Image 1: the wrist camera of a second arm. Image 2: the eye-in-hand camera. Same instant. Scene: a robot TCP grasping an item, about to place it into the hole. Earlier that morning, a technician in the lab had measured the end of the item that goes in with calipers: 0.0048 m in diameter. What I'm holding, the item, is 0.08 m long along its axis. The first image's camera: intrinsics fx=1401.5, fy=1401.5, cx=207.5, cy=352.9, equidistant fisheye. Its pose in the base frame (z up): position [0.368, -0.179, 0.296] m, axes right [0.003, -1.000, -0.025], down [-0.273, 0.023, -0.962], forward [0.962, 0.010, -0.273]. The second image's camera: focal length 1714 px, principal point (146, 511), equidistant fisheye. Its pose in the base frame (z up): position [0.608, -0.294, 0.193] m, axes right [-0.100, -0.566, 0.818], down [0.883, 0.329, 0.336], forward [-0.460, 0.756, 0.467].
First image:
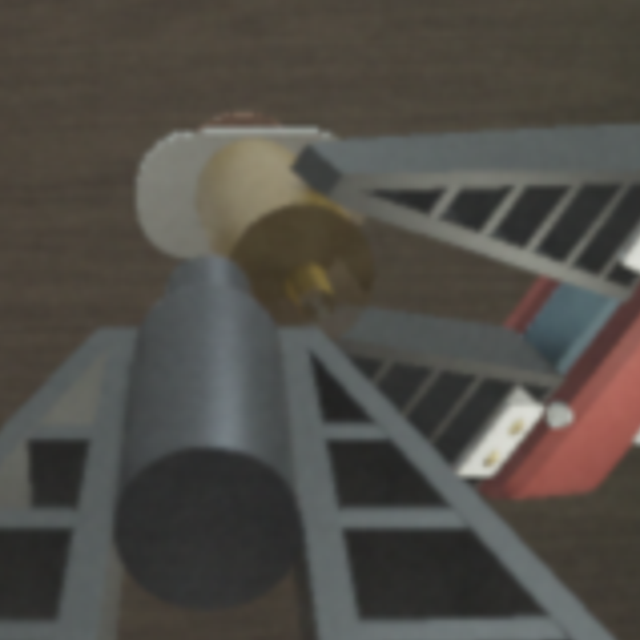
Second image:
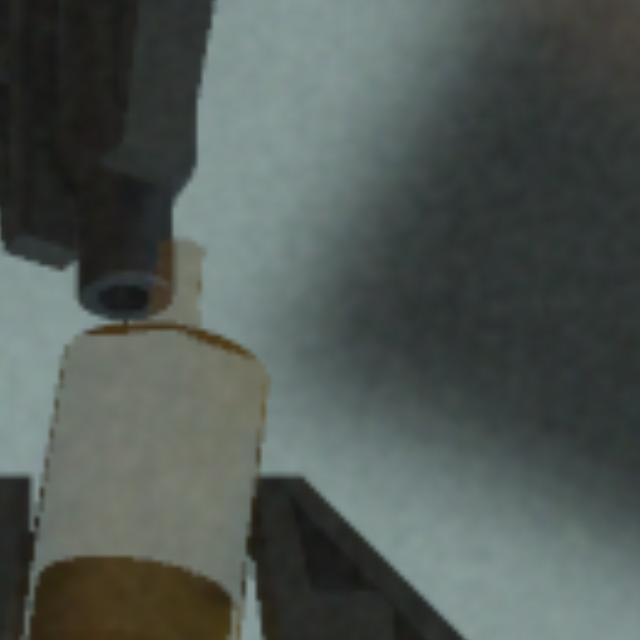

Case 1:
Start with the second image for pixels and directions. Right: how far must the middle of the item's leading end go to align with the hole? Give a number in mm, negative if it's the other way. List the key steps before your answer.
Tip at (182, 249), hole at (125, 299)
Gap along the axis ≈ 1.4 mm
Pushed straight in, it lands at (181, 236)
Its miss has a component of 57.0 px right
Scale that way ≈ 10.85 px/mm
Offset = 57.0 / 10.85 = 5.3 mm
Answer: -5.3
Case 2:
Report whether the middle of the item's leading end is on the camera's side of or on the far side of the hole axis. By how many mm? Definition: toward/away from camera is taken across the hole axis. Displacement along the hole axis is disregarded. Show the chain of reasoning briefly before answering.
The second image: tip at (182, 249), hole at (125, 299)
The first image: tip at (318, 304), hole at (207, 294)
Let g be the gap along the axis, d the offset away from the second image's camera, and s the offset to the right in the second image
s ≈ 5.3 mm
In the second image it looks -4.4 mm out along the axis: 0.86 g + 0.51 d - 0.01 s = -4.4
In the first image it looks 12.1 mm across the axis (right is positive): -0.84 d + 0.55 s = 12.1
Solving: g = 1.4 mm, d = -10.9 mm
Answer: Camera's side, 10.9 mm
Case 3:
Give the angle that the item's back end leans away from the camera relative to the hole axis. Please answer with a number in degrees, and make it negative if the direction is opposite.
1
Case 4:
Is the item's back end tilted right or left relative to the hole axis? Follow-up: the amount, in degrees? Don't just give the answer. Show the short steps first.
Tip at (182, 249)
30 mm back along its center line: (139, 562)
If it were straight, that would be at (186, 563)
The difference has a component of 47.5 px left
At about 12.28 px/mm, that's 47.5 / 12.28 = 3.9 mm
Its back end leans asin(3.9 / 30) = 7° that way, so its tip points right
Answer: Left, 7°
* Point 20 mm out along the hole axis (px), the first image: (207, 236)
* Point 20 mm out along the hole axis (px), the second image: (124, 491)
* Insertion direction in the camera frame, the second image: [0.00, -0.92, 0.40]
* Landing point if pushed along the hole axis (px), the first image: (318, 309)
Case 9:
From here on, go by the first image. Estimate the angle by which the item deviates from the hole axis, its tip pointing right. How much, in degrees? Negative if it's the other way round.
5
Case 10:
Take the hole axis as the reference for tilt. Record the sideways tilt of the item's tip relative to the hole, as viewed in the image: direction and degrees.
Right, 5°
